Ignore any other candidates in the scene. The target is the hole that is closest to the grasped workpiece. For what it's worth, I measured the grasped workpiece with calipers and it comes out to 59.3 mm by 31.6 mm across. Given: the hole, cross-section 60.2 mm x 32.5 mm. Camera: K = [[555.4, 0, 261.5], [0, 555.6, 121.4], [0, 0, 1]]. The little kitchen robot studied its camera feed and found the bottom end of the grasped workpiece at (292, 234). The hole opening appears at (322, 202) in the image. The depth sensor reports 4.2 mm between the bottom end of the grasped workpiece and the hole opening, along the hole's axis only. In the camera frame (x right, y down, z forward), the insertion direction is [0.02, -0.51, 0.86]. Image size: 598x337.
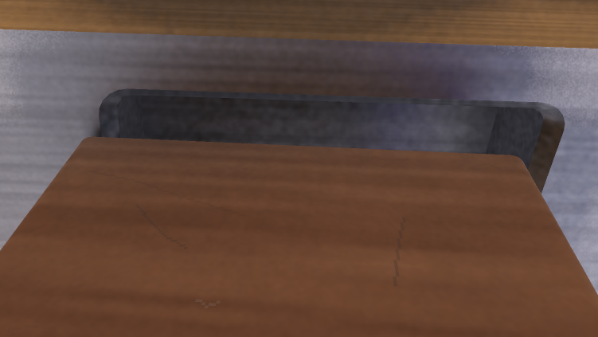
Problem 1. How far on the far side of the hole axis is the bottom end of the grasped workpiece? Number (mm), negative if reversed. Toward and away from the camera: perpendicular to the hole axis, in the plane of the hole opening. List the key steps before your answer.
Leading end at (292, 234), hole at (322, 202)
Gap along the axis ≈ 4.2 mm
Pushed straight in, it lands at (291, 216)
Its miss has a component of 11.1 px away from the camera
Scale that way ≈ 5.13 px/mm
Offset = 11.1 / 5.13 = 2.2 mm
So: 2.2
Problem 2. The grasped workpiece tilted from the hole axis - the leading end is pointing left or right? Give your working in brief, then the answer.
Leading end at (292, 234)
10 mm back along its center line: (288, 284)
If it were straight, that would be at (294, 286)
The difference has a component of 6.3 px left
At about 7.62 px/mm, that's 6.3 / 7.62 = 0.8 mm
Its rear end leans asin(0.8 / 10) = 5° that way, so its leading end points right
So: right
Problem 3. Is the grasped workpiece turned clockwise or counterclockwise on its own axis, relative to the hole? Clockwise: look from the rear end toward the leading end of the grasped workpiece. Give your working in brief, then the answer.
Across its leading end, its midline runs from (102, 223) to (495, 246)
Matched to the hole, that would run from (101, 217) to (494, 252)
So it's rolled about 2° counterclockwise
So: counterclockwise
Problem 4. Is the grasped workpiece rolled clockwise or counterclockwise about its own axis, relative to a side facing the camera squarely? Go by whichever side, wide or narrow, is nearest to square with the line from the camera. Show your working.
Across its leading end, its midline runs from (102, 223) to (495, 246)
Square to the camera, that would run from (101, 216) to (493, 253)
So it's rolled about 3° counterclockwise
So: counterclockwise
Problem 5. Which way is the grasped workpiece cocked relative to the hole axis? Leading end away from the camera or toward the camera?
away
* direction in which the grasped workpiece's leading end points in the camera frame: [0.10, -0.48, 0.87]
